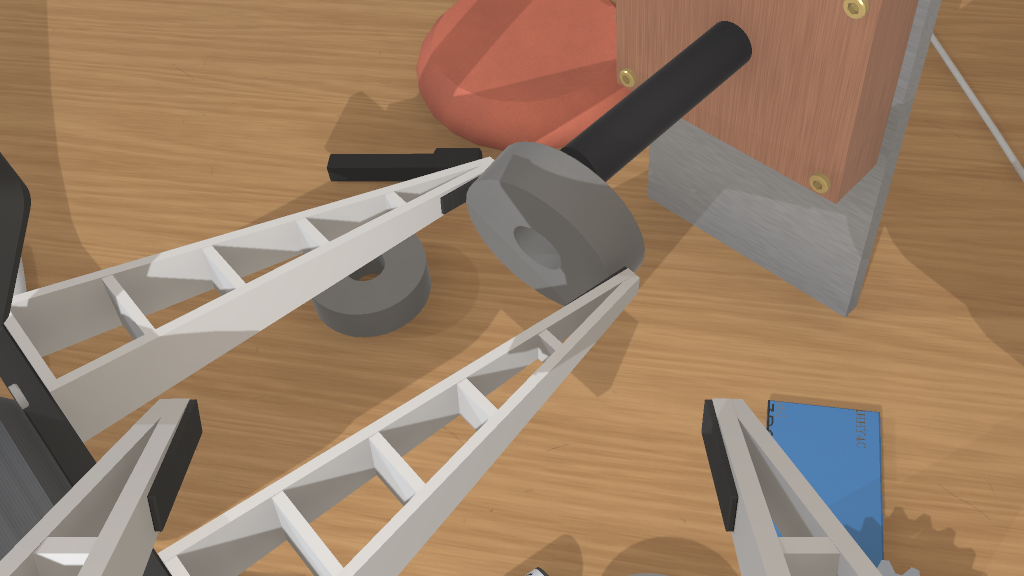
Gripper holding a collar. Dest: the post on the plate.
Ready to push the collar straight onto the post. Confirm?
Not yet. Swing the collar's back end 8° toward the top of the picture, pivoting on its leading end. Shift the collar 6.2 mm toward the top of the picture and 2.9 mm further from the camera. Then slide it straight on.
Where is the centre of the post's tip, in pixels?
x=578, y=170
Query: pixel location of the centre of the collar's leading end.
x=570, y=209
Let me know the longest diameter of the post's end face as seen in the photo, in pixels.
54 px
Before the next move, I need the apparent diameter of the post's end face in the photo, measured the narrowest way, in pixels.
27 px
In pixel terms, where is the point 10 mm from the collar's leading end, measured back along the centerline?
x=546, y=238
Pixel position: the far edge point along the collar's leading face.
x=540, y=233
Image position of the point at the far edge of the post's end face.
x=568, y=178
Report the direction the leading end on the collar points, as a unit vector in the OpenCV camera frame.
[0.61, -0.70, 0.37]
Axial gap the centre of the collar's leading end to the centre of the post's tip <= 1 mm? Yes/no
no
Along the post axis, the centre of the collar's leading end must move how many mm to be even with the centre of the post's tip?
10.1 mm
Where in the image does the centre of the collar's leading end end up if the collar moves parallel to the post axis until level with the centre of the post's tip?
x=599, y=185
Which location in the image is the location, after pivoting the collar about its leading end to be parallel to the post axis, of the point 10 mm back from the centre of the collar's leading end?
x=542, y=233
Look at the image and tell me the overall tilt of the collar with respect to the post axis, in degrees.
8°
